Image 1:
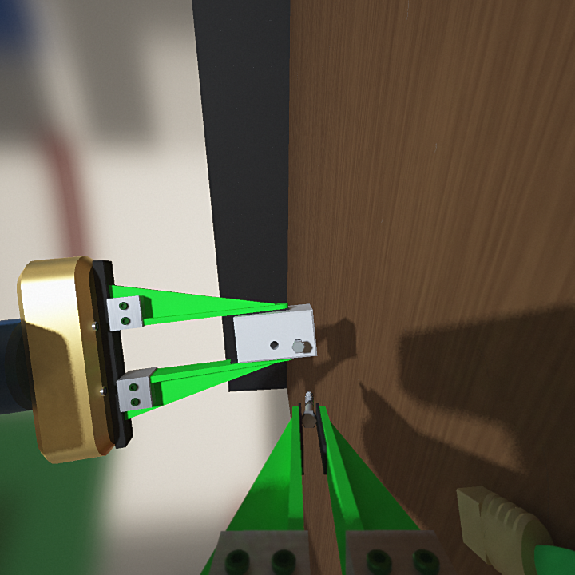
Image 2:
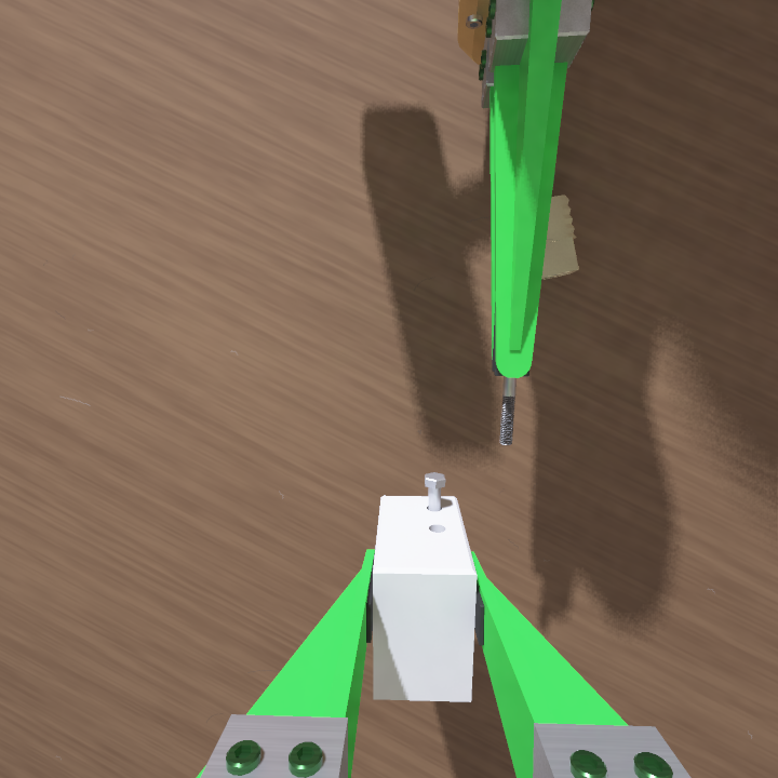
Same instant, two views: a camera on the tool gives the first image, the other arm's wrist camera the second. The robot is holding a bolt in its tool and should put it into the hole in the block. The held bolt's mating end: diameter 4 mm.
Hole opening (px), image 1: [274, 345]
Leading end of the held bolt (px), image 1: [309, 395]
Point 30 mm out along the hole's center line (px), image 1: [271, 359]
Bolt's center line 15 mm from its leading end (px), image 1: [309, 407]
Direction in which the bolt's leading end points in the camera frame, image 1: [0.07, -0.05, 1.00]
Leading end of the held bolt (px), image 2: [505, 443]
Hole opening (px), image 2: [437, 528]
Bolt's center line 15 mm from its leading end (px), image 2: [508, 397]
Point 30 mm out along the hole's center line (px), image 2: [439, 428]
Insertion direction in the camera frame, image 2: [0.00, 0.98, 0.20]
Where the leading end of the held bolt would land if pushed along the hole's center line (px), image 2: [502, 504]
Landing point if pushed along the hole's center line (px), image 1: [307, 382]

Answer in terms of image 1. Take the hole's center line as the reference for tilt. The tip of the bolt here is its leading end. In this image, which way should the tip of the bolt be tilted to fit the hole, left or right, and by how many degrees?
Left, 3 degrees

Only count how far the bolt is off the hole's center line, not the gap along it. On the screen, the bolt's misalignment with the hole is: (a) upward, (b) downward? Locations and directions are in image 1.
(b) downward

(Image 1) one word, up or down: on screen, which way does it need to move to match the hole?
up
